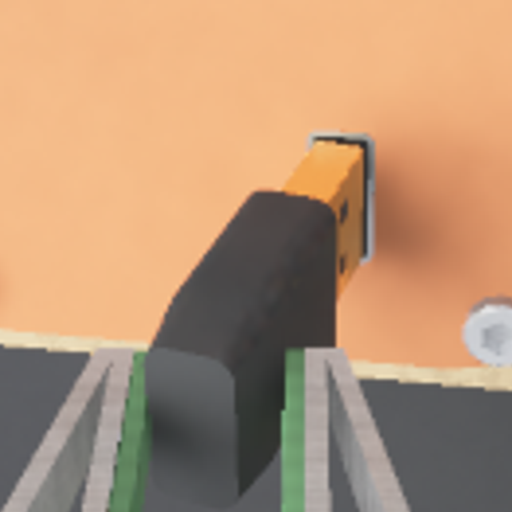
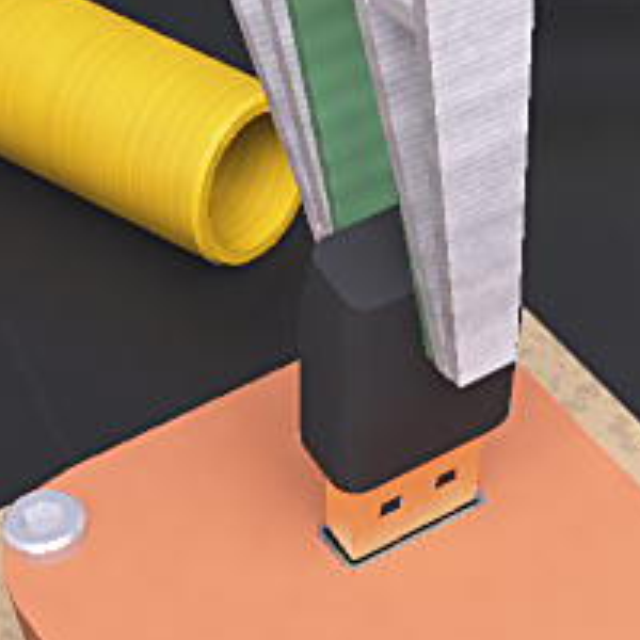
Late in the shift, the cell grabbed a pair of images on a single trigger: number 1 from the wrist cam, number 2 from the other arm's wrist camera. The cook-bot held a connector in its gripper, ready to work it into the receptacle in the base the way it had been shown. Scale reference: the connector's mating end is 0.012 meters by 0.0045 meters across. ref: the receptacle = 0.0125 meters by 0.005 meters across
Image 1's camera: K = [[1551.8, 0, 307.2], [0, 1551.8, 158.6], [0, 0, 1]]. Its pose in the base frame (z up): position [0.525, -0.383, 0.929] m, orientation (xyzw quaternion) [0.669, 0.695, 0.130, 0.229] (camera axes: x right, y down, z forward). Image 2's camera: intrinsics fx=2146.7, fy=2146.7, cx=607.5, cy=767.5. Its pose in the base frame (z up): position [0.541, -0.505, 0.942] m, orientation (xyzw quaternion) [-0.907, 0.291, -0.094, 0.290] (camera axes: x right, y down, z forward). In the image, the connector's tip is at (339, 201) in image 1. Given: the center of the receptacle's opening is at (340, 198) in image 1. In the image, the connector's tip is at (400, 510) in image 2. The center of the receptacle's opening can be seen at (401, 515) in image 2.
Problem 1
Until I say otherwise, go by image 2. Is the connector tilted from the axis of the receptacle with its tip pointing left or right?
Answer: left
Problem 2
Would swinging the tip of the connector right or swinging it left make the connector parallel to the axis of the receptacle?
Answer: right
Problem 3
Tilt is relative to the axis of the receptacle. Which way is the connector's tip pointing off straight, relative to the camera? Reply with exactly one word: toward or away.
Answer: away
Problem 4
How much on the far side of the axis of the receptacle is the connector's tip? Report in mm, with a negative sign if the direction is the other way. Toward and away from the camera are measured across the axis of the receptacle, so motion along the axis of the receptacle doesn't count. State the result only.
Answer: 0.0
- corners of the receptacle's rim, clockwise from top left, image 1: (312, 135), (369, 139), (366, 258), (312, 254)
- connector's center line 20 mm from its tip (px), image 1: (259, 325)
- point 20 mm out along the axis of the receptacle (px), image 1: (308, 327)
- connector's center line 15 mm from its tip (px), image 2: (406, 403)
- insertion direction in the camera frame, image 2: [0.00, 0.58, 0.81]
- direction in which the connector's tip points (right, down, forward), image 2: [-0.12, 0.44, 0.89]
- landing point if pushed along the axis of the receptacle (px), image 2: (401, 515)
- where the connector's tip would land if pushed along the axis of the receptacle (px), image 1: (340, 198)
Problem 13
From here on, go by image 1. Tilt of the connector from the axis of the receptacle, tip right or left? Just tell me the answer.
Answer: right
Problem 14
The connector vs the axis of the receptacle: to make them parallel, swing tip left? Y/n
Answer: yes
